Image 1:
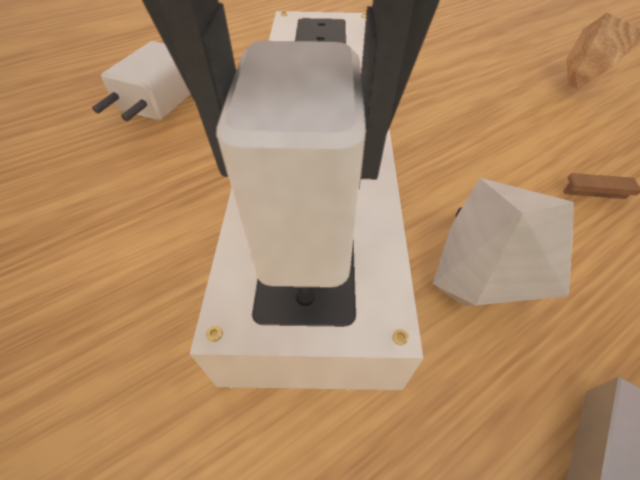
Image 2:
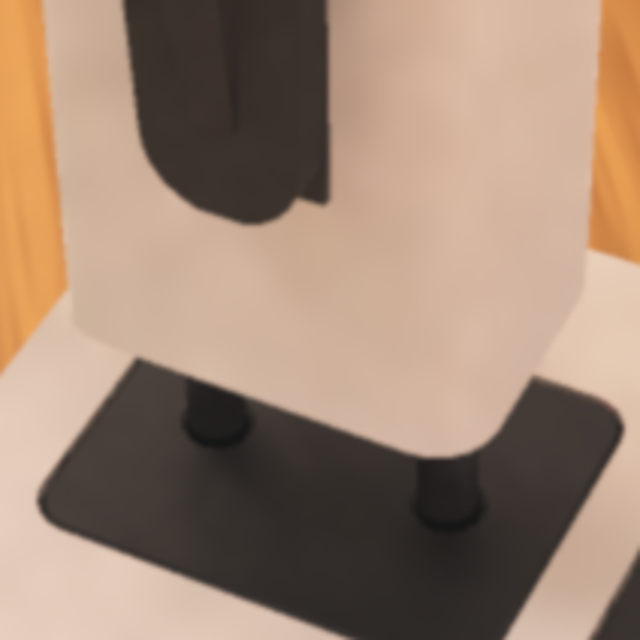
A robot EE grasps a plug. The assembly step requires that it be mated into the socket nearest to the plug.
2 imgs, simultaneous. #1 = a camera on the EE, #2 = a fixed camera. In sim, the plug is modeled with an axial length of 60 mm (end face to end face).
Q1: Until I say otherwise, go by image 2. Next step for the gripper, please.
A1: It's lined up and straight, so guide it straight in.
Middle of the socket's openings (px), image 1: (306, 270)
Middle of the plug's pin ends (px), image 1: (307, 269)
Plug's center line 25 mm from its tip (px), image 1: (304, 215)
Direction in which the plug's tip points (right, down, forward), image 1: [-0.02, 0.60, 0.80]
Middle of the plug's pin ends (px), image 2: (330, 462)
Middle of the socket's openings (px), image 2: (332, 462)
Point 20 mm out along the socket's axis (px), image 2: (329, 270)
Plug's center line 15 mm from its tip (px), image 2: (327, 320)
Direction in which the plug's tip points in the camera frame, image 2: [0.05, 0.73, 0.68]
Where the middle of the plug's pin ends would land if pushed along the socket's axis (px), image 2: (330, 463)
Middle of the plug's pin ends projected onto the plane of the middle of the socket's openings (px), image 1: (307, 270)
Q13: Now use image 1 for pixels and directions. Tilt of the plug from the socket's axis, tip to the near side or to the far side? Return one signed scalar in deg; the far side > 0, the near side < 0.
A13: 0.0
